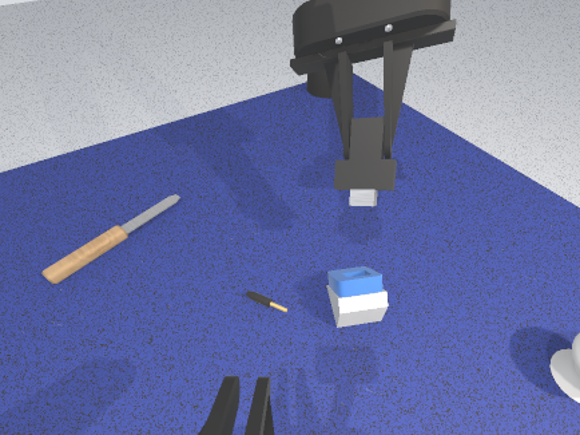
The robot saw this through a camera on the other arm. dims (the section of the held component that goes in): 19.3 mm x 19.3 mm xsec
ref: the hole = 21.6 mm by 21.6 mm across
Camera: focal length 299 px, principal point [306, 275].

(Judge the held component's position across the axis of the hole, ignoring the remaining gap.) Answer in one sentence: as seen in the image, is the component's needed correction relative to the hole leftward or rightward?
Its needed correction is leftward.
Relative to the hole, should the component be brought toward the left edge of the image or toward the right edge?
It should be brought toward the left edge.
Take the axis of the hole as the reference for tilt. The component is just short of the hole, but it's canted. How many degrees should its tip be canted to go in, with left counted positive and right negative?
-9°
